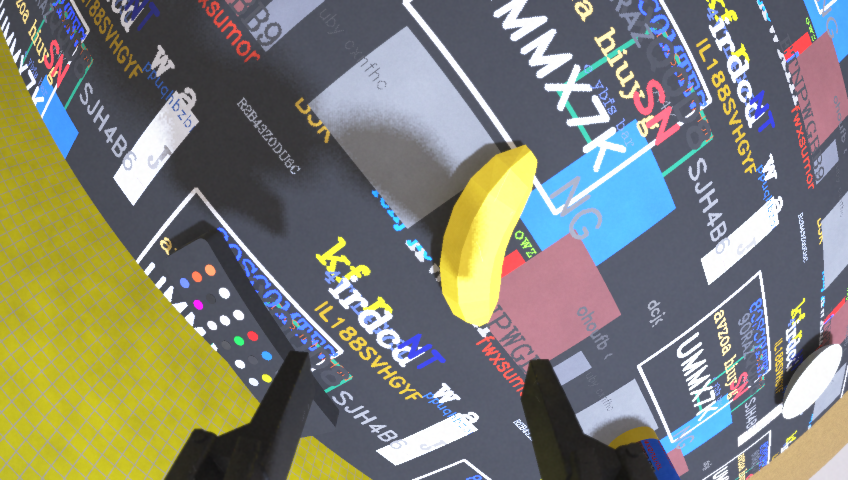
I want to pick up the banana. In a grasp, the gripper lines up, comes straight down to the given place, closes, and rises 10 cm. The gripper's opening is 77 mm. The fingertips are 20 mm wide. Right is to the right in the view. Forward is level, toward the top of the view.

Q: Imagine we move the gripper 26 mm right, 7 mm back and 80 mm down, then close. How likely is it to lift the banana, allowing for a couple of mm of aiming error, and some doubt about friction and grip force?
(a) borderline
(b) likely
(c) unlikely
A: a

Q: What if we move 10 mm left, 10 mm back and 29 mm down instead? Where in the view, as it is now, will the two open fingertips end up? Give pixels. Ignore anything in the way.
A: [310, 347] and [486, 354]

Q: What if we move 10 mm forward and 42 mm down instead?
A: [333, 295] and [507, 300]

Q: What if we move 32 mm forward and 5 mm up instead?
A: [292, 304] and [542, 313]

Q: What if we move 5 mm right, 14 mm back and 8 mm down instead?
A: [334, 387] and [527, 392]

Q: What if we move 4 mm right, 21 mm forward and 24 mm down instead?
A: [329, 291] and [529, 297]

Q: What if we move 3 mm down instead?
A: [315, 368] and [524, 374]

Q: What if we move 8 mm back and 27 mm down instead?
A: [330, 347] and [509, 353]

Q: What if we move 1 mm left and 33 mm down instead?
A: [327, 324] and [506, 330]
